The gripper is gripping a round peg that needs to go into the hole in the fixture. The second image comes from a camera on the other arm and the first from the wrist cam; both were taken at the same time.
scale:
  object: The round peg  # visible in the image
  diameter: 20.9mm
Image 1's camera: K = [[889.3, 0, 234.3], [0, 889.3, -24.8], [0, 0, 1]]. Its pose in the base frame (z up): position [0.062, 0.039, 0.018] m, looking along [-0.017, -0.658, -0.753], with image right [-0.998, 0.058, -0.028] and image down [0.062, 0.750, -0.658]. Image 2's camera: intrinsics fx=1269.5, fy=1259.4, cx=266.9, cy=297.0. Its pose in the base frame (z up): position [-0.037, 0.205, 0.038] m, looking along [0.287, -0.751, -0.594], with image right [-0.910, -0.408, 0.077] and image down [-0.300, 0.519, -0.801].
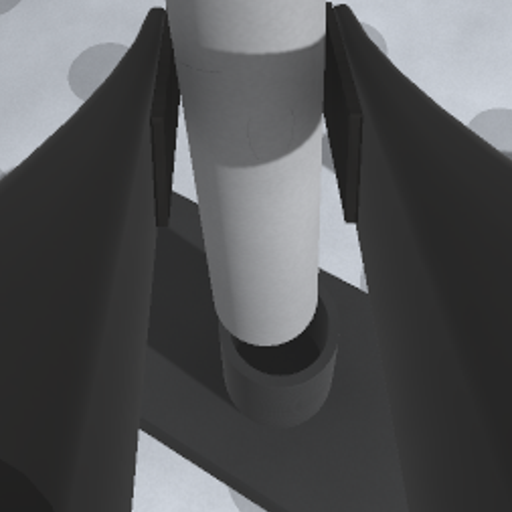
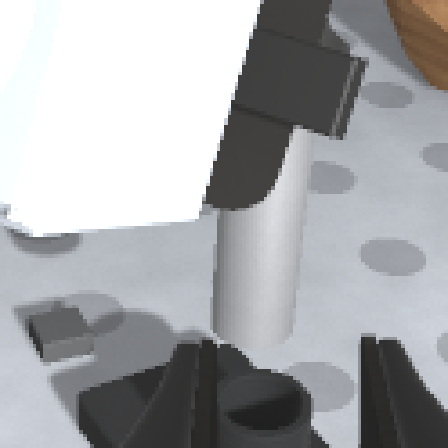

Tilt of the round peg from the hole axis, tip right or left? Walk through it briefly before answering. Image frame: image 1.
Tip at (265, 293)
50 mm back along its center line: (256, 156)
If it were straight, that would be at (264, 171)
The difference has a component of 8.5 px left
At about 6.26 px/mm, that's 8.5 / 6.26 = 1.4 mm
Its upper end leans asin(1.4 / 50) = 2° that way, so its tip points right
=> right
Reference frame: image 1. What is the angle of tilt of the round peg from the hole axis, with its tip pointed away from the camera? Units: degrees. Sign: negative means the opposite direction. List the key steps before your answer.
If it were straight, the round peg would be seen about 21° from end-on
It's seen about 25° from end-on
Its upper end leans 25 - 21 = 4° away from the camera, so its tip points towards the camera
=> -4
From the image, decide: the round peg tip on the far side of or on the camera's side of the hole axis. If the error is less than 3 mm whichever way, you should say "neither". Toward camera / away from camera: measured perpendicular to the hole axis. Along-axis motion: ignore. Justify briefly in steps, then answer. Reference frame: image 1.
Image 1: tip at (265, 293), hole at (279, 323)
Image 2: tip at (251, 325), hole at (261, 401)
Let g be the gap along the axis, d the offset away from image 1's camera, and s the offset to the right in image 1
s ≈ -2.9 mm
In image 1 it looks 5.4 mm out along the axis: 0.34 g + 0.94 d + 0.02 s = 5.4
In image 2 it looks 19.0 mm out along the axis: 0.75 g + 0.59 d - 0.29 s = 19.0
Solving: g = 27.5 mm, d = -4.1 mm
=> camera's side
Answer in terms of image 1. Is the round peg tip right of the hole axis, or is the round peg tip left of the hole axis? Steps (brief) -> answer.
Tip at (265, 293), hole at (279, 323)
Gap along the axis ≈ 27.2 mm
Pushed straight in, it lands at (265, 340)
Its miss has a component of 13.1 px left
Scale that way ≈ 4.44 px/mm
Offset = 13.1 / 4.44 = 3.0 mm
=> left
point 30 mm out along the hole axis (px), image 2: (270, 313)
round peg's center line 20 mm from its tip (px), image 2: (257, 258)
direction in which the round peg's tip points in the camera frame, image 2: [-0.08, 0.83, 0.55]
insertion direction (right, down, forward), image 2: [-0.08, 0.80, 0.59]
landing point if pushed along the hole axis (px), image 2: (244, 405)
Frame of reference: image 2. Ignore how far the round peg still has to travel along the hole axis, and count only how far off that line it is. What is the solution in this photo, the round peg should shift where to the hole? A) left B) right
B
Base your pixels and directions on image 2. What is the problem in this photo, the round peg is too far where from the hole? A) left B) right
A
